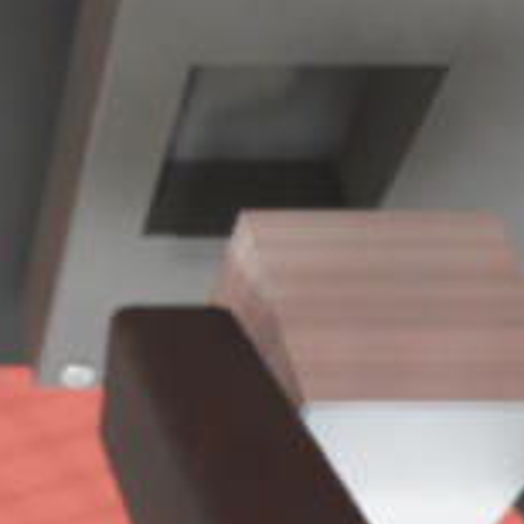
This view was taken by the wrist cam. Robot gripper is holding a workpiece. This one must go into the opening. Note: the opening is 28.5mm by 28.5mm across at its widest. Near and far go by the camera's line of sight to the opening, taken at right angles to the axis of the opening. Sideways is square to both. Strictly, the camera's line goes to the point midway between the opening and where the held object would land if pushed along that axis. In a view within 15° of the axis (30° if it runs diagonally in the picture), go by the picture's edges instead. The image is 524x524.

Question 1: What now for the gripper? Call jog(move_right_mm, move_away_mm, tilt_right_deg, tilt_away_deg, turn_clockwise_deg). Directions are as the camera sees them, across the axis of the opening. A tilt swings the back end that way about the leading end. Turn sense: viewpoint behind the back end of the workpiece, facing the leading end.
jog(0.5, -1.0, 0, 0, 0)
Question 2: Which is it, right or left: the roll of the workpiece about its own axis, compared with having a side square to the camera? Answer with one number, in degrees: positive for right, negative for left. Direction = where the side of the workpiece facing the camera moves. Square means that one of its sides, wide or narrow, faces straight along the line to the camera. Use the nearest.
28.8
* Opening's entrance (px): [284, 157]
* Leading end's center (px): [327, 287]
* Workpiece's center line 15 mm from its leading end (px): [371, 403]
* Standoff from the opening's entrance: 19 mm
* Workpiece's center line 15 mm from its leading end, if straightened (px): [370, 403]
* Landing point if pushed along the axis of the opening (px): [281, 164]
